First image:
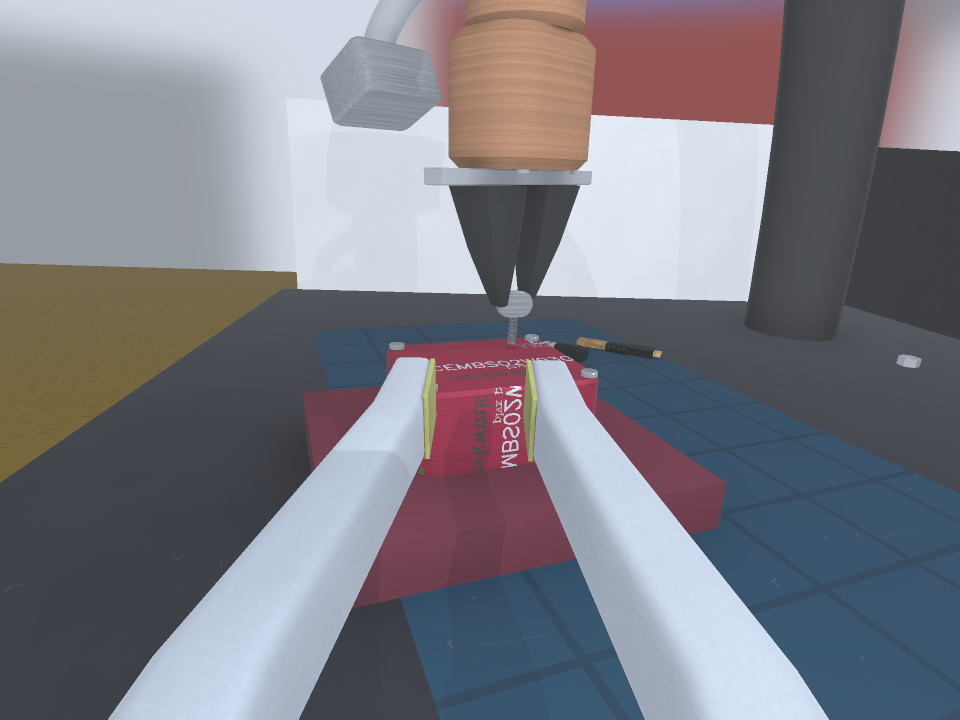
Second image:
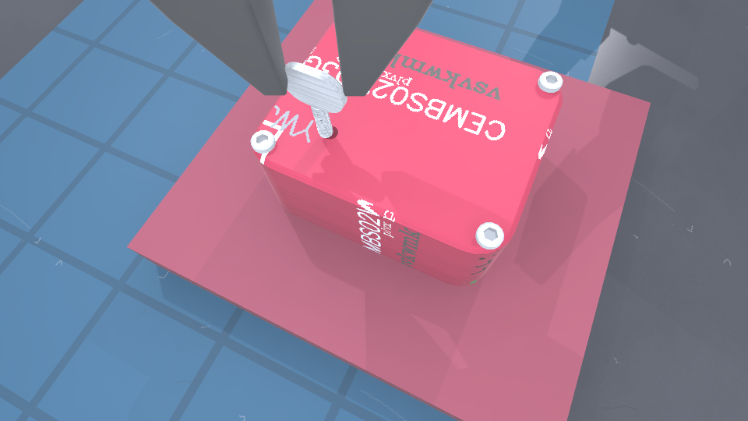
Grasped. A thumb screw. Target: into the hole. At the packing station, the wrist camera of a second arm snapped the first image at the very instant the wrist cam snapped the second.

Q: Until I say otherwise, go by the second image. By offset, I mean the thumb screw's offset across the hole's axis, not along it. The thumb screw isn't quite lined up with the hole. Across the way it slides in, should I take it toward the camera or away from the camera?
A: away

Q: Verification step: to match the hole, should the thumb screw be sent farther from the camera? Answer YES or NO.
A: YES
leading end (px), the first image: (511, 343)
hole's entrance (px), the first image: (512, 347)
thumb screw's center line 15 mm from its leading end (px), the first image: (514, 310)
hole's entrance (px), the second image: (330, 132)
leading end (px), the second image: (326, 132)
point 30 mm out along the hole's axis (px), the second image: (313, 50)
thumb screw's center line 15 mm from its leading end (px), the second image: (316, 96)
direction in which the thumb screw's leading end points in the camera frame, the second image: [0.06, 0.42, 0.91]
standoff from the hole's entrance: 1.8 mm
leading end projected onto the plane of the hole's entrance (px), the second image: (326, 136)
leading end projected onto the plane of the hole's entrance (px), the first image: (511, 347)
